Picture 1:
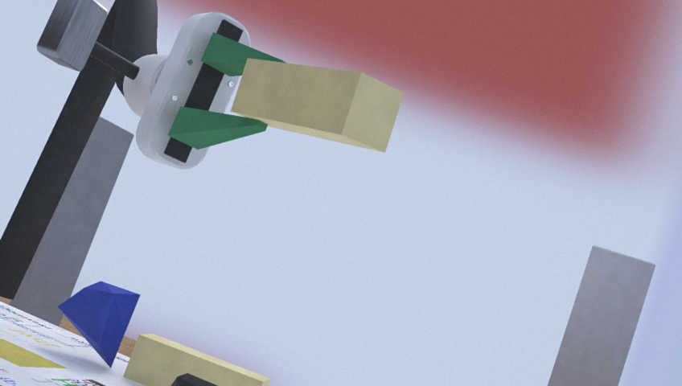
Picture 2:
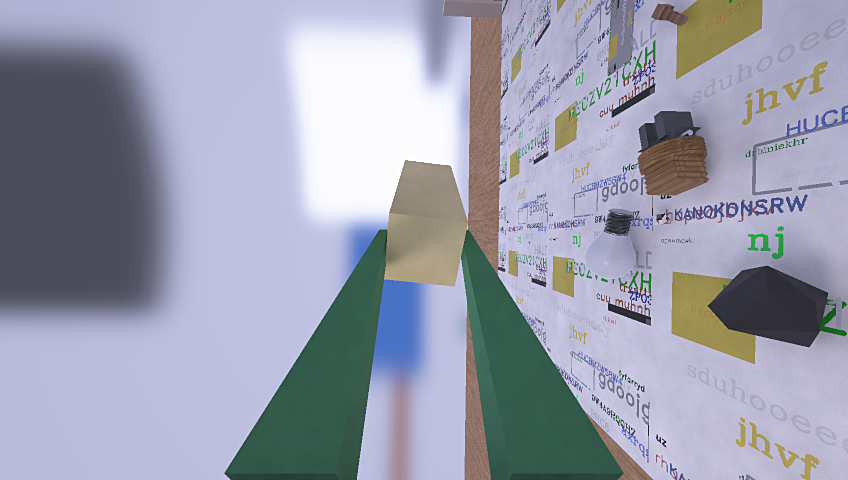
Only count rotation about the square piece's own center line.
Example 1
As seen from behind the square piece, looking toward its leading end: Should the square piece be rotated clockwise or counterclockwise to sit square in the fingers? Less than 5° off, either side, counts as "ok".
Counterclockwise
